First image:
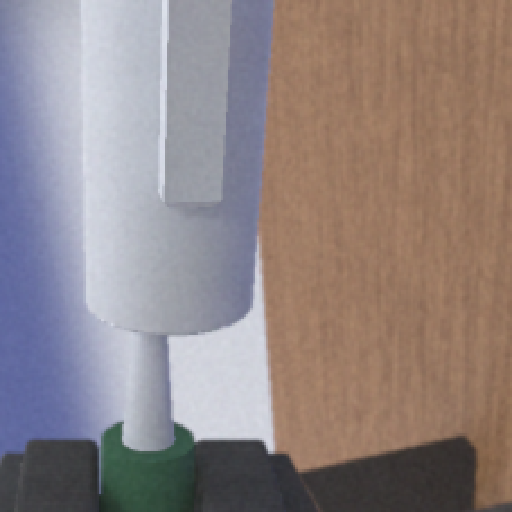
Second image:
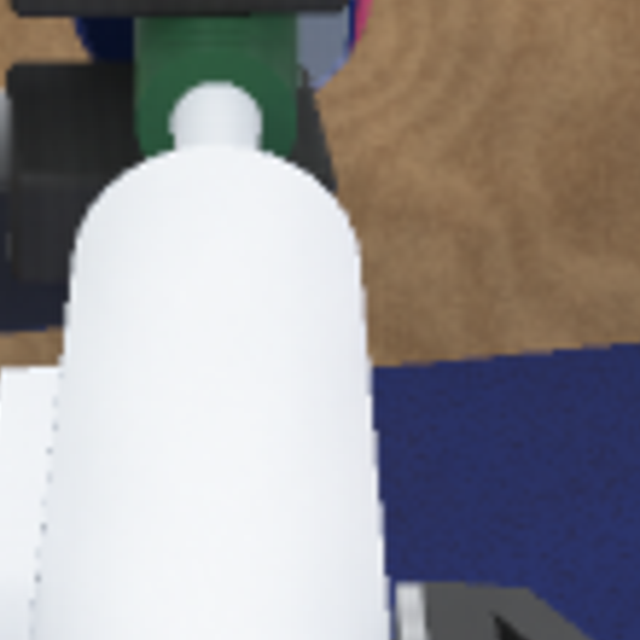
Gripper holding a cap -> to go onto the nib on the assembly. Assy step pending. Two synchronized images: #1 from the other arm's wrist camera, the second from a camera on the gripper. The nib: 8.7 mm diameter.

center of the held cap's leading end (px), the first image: (169, 304)
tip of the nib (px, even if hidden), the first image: (150, 318)
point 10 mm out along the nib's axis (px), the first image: (152, 190)
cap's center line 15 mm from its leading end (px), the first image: (174, 102)
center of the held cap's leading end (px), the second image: (215, 270)
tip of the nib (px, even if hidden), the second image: (214, 230)
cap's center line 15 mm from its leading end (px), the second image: (212, 457)
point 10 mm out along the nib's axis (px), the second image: (212, 346)
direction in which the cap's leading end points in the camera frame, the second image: [0.07, -0.52, 0.85]
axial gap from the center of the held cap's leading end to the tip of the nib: 1.1 mm
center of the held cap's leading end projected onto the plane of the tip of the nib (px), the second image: (216, 258)
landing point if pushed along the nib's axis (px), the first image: (168, 317)

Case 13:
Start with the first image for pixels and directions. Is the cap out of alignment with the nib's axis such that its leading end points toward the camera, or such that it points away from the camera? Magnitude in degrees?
0°

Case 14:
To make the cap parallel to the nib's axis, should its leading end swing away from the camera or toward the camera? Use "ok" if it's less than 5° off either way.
ok

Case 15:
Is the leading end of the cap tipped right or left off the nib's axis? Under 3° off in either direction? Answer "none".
none

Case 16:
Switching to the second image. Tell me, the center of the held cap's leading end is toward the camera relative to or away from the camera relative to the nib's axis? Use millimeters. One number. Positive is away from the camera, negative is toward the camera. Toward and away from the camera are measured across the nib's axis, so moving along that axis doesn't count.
1.4

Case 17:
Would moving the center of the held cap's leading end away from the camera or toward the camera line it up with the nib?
toward
